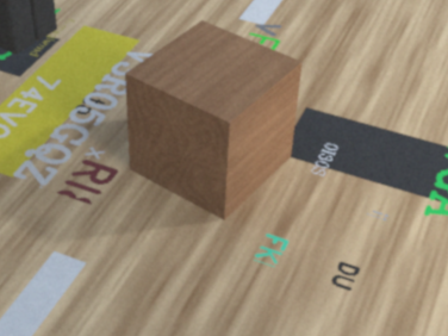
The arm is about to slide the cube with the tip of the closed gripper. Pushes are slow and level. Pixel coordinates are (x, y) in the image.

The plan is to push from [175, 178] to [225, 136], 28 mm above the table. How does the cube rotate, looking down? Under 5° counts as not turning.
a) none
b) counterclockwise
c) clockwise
b
